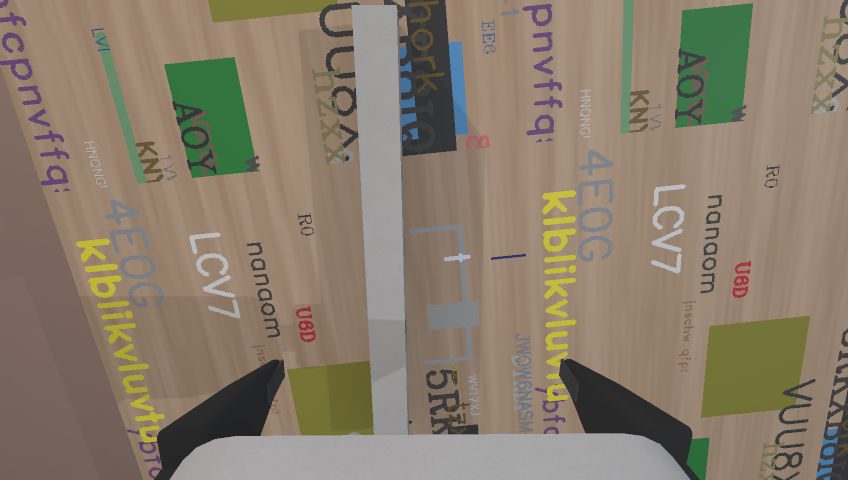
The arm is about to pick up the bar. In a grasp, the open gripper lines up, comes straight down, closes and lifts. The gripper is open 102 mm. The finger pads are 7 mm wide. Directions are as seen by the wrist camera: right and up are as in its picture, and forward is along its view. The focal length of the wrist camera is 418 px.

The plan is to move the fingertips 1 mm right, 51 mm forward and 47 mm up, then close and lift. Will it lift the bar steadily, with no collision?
Yes.

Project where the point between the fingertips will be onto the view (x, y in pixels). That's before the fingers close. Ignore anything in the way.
[426, 239]

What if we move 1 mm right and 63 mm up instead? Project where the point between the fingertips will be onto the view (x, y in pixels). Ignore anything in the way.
[427, 196]

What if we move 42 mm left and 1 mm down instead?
[310, 369]
